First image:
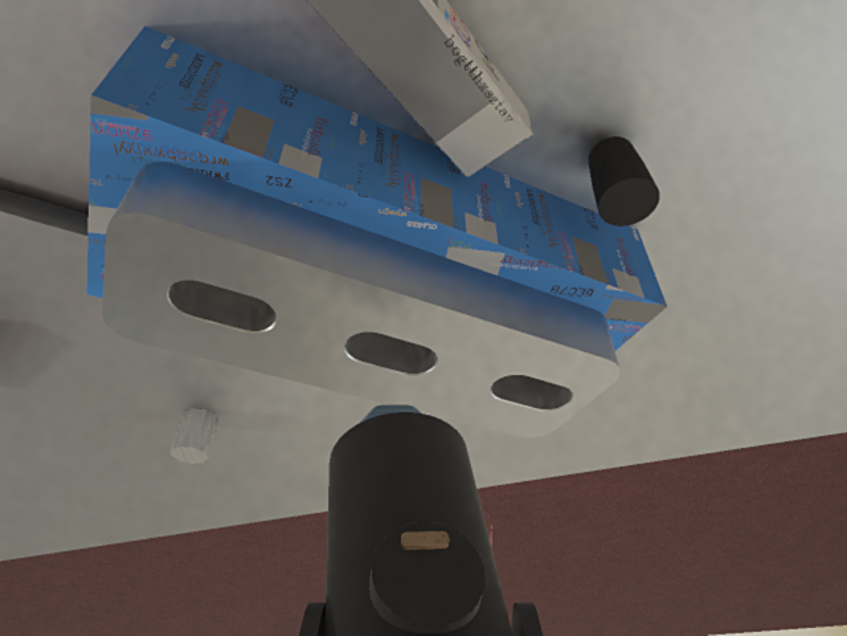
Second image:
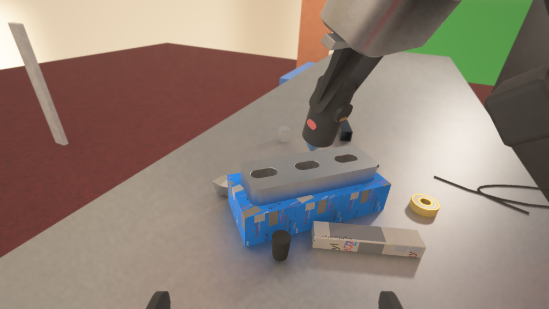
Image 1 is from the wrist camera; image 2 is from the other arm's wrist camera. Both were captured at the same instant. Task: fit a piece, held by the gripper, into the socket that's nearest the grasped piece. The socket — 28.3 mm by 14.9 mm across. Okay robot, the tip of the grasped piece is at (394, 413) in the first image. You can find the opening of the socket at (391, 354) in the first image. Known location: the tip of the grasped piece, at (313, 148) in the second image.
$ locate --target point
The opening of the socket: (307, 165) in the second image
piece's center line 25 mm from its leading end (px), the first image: (402, 489)
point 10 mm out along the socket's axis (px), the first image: (390, 382)
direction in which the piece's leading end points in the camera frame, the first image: [-0.11, -0.55, 0.83]
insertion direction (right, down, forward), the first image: [0.00, -0.75, 0.66]
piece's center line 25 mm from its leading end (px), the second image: (320, 129)
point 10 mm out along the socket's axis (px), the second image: (308, 157)
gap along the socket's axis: 24.4 mm
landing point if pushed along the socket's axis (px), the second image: (311, 168)
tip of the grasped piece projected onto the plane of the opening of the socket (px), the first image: (396, 340)
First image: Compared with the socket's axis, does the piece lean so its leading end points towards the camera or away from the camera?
away
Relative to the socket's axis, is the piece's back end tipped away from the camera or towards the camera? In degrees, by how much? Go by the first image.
16 deg towards
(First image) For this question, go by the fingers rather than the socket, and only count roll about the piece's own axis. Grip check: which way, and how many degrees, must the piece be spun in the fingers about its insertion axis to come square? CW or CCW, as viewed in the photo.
CCW 6°
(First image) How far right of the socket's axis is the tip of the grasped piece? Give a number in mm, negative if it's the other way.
+1.4
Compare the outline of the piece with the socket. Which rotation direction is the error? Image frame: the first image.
Counterclockwise
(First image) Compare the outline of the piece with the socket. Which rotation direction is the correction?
Clockwise
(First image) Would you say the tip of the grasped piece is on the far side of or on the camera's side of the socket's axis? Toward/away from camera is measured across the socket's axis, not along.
camera's side
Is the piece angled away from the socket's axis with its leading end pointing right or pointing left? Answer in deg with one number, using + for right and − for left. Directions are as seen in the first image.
-6
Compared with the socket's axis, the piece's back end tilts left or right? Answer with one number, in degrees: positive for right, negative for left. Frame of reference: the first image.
+6
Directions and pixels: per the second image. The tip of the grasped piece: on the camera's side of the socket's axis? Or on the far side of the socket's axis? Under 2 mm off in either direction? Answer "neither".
camera's side
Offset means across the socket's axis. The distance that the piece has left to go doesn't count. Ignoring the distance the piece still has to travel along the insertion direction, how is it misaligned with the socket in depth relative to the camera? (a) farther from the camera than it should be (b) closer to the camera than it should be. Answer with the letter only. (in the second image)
b
